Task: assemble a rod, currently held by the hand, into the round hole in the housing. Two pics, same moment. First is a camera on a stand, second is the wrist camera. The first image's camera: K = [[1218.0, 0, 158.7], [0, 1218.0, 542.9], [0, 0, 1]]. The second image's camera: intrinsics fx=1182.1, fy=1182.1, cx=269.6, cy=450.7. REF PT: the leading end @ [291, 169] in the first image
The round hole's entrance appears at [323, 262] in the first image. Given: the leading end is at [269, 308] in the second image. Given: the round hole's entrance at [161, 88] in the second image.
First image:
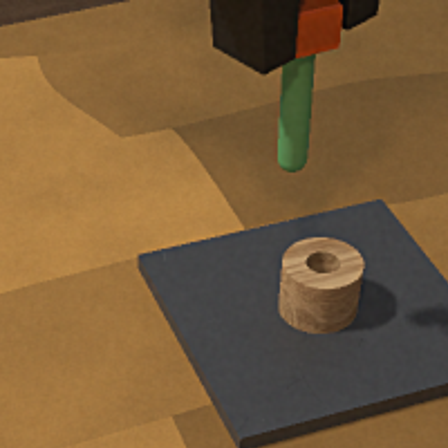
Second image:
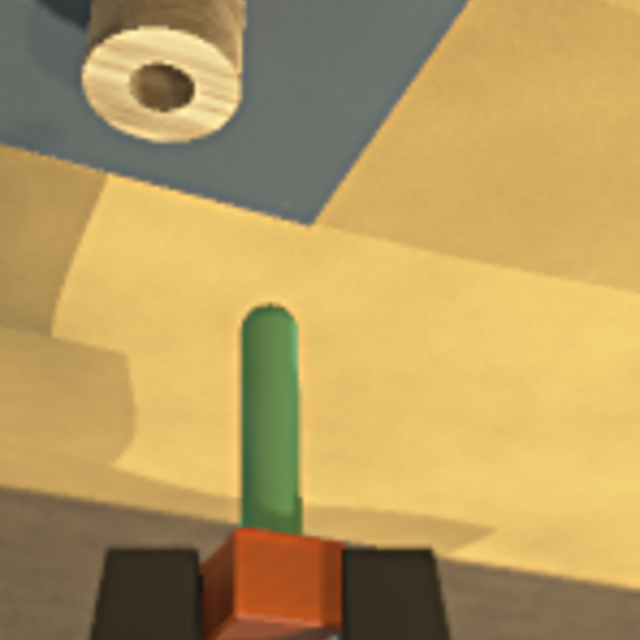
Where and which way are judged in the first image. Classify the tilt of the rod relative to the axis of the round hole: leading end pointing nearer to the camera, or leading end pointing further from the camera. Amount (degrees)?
Further, 1 degree
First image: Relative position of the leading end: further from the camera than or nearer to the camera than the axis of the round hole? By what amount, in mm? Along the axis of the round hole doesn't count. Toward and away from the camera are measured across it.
Nearer, 11.1 mm
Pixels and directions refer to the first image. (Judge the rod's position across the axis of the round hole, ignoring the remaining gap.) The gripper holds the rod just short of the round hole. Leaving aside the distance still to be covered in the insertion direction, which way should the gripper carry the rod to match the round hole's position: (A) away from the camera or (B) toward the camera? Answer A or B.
A
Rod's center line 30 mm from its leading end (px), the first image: [299, 43]
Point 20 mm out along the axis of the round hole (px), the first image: [331, 194]
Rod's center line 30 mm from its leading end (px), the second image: [270, 549]
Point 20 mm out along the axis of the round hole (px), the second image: [150, 212]
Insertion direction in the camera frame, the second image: [0.03, -0.89, 0.45]
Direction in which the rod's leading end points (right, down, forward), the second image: [-0.01, -0.90, 0.44]
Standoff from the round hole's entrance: 33.3 mm
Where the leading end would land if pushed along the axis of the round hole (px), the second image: [276, 91]
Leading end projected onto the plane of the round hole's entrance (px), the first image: [280, 287]
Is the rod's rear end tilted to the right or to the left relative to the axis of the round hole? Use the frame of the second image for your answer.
Right
